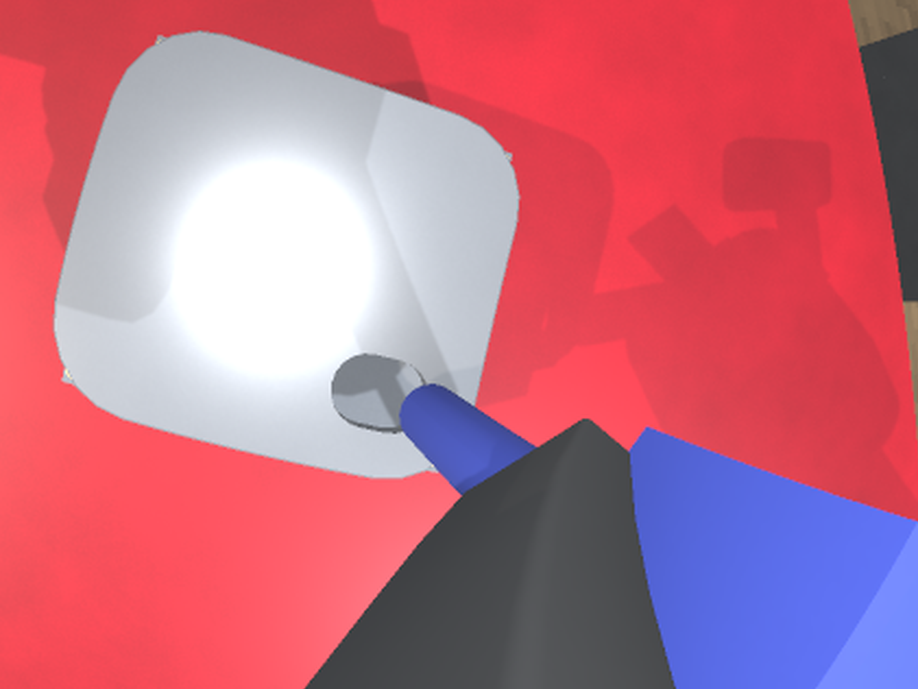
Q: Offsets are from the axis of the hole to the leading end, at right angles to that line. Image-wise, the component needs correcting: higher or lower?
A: Higher
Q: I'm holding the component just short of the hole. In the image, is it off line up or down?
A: down
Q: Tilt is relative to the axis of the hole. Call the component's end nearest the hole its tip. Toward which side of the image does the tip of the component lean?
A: Left
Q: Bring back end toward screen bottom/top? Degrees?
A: Toward screen top, 2°
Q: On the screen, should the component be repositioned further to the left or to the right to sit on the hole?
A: It should be repositioned further to the left.
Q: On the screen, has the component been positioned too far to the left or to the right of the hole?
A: It has been positioned too far to the right.
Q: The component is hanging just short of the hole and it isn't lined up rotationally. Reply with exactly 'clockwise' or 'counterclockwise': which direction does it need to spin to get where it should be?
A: counterclockwise
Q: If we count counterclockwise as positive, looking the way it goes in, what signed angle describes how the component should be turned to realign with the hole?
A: 28°
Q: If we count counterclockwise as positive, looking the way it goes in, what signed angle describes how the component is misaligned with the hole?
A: -28°
